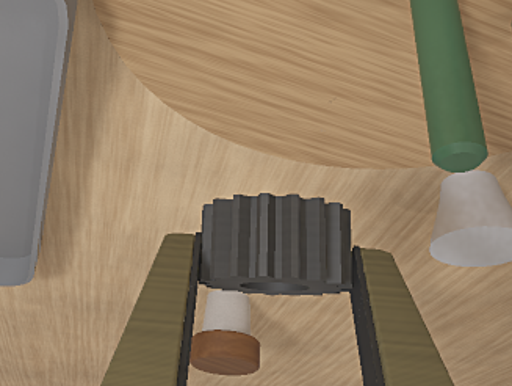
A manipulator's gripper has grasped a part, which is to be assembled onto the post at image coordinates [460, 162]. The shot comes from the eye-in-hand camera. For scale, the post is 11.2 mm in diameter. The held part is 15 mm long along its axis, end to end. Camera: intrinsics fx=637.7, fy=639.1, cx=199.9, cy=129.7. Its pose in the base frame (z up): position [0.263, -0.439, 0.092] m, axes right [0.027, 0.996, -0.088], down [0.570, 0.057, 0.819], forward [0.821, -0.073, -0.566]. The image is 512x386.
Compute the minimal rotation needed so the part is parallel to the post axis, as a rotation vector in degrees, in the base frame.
[1, -14, 0]
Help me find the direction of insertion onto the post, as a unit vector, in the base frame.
[0.00, 0.00, -1.00]
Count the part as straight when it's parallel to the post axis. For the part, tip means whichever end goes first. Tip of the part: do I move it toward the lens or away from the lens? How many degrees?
Away from the lens, 14°
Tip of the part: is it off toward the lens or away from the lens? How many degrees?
Toward the lens, 14°
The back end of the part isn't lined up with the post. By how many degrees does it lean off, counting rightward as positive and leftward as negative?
-2°
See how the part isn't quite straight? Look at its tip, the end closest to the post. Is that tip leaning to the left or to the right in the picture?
Right
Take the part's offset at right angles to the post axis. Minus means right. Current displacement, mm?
37.5 mm
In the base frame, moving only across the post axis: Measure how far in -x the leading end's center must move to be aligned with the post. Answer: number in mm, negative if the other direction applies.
0.0
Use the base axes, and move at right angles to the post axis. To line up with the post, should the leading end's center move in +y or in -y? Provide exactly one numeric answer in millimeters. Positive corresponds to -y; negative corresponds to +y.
-38.5
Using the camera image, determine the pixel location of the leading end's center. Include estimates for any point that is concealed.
(275, 212)
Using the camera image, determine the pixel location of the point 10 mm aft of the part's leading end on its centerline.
(274, 262)
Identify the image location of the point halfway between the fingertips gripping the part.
(275, 253)
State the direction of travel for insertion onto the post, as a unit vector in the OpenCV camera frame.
[0.09, -0.82, 0.57]
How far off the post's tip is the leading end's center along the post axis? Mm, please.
14.4 mm
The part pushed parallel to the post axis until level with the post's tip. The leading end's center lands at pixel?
(276, 152)
